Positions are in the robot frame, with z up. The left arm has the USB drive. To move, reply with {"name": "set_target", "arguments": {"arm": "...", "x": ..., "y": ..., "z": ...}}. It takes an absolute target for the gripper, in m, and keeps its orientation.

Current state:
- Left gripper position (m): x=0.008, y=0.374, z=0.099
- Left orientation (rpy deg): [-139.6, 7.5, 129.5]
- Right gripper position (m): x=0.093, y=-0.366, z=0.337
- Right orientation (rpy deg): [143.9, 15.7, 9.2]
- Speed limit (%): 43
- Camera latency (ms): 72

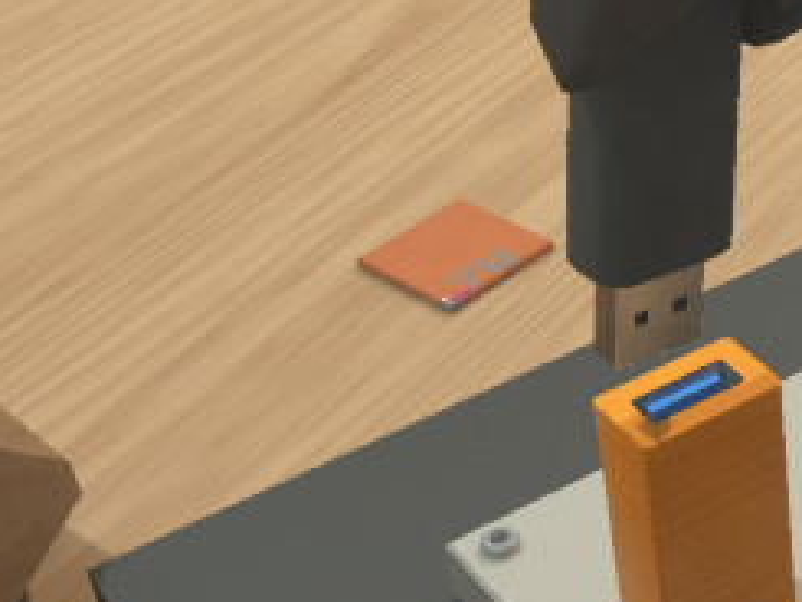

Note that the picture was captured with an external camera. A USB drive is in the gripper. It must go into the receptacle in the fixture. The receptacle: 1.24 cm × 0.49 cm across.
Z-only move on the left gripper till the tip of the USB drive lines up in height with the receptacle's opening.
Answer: {"name": "set_target", "arguments": {"arm": "left", "x": 0.008, "y": 0.374, "z": 0.091}}
